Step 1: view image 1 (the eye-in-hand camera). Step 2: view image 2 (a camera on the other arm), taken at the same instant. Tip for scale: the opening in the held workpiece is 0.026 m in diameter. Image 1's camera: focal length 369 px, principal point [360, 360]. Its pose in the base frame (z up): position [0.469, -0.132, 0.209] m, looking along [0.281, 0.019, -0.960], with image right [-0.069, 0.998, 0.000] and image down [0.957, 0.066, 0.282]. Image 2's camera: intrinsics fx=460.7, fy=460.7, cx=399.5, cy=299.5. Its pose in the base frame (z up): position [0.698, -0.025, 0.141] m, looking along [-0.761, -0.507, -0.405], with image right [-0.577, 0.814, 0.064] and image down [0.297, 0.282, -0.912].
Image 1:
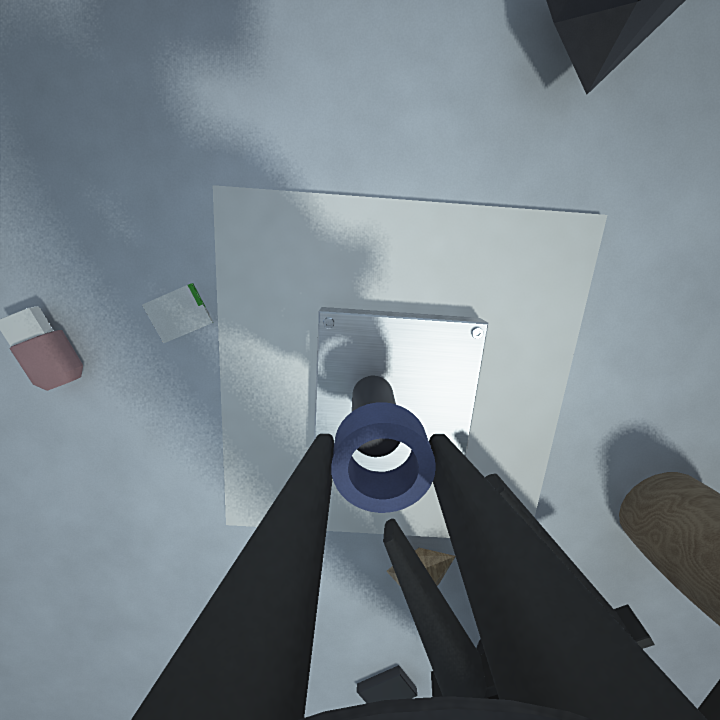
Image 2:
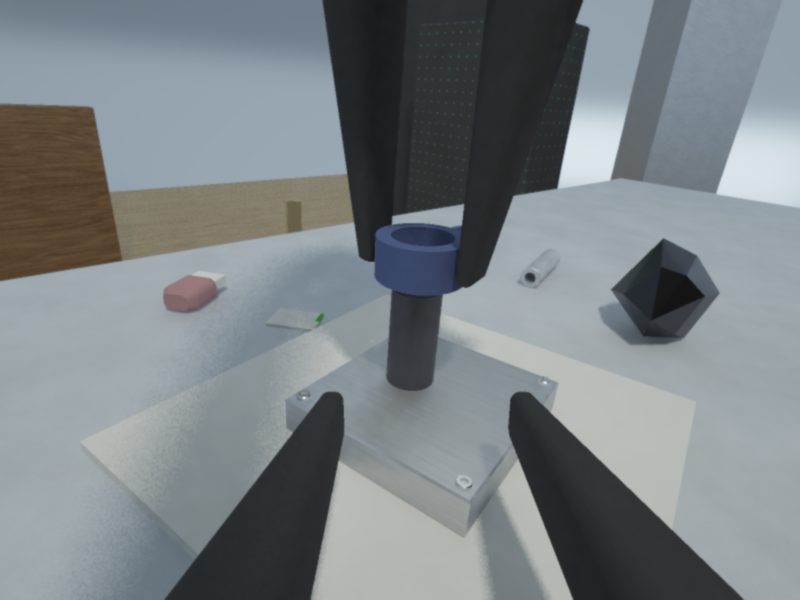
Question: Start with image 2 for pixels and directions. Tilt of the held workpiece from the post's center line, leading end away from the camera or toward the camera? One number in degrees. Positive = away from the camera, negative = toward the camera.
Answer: 1.2
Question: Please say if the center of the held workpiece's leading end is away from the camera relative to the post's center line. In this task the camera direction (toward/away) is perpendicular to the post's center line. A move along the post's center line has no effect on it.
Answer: No
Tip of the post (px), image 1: [376, 434]
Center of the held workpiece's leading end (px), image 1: [380, 444]
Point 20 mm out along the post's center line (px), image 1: [378, 459]
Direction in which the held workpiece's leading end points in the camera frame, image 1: [0.00, -0.30, 0.95]
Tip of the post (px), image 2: [417, 287]
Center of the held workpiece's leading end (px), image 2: [420, 276]
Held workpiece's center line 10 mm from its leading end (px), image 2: [421, 254]
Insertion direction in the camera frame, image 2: [-0.06, 0.91, 0.40]
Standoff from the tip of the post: 0.59 cm
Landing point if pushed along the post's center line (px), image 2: [418, 289]
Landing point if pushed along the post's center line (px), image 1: [380, 437]
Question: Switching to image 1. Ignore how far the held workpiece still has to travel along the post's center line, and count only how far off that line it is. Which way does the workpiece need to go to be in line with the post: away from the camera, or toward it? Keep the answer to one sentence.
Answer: It needs to go toward the camera.
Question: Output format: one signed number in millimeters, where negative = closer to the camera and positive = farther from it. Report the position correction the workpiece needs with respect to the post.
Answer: -1.8
